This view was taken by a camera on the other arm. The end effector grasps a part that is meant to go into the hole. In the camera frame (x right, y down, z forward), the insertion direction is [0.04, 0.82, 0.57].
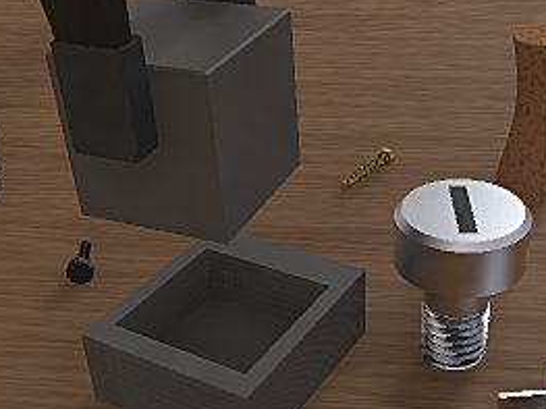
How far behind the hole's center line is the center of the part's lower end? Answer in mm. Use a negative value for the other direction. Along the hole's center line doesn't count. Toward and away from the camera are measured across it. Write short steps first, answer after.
Leading end at (195,190), hole at (224,305)
Gap along the axis ≈ 36.6 mm
Pushed straight in, it lands at (208,299)
Its miss has a component of 7.4 px away from the viewer
Scale that way ≈ 2.0 px/mm
Offset = 7.4 / 2.0 = 3.7 mm
Final answer: 3.7
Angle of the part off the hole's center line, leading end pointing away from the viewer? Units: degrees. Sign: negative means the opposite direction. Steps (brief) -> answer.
Leading end at (195,190)
30 mm back along its center line: (180,86)
If it were straight, that would be at (182,85)
The difference has a component of 0.3 px toward the viewer
At about 1.53 px/mm, that's 0.3 / 1.53 = 0.2 mm
Its back end leans asin(0.2 / 30) = 0° that way
Final answer: 0
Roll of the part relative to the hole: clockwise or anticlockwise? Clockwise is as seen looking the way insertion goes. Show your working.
Across its leading end, its midline runs from (129,178) to (264,203)
Matched to the hole, that would run from (135,174) to (260,207)
So it's rolled about 7° anticlockwise
Final answer: anticlockwise
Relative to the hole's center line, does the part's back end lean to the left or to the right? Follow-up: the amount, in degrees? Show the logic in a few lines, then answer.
Leading end at (195,190)
30 mm back along its center line: (180,86)
If it were straight, that would be at (182,85)
The difference has a component of 2.1 px to the left
At about 4.0 px/mm, that's 2.1 / 4.0 = 0.5 mm
Its back end leans asin(0.5 / 30) = 1° that way, so its leading end points to the right
Final answer: 1° left
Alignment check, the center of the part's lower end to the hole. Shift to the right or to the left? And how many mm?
4.4 mm right
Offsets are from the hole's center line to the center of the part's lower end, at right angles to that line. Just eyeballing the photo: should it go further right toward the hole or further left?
It should go further right.
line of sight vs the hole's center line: 54°
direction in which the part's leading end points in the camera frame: [0.05, 0.81, 0.58]
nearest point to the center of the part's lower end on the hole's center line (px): (212,195)
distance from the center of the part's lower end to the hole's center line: 5.7 mm
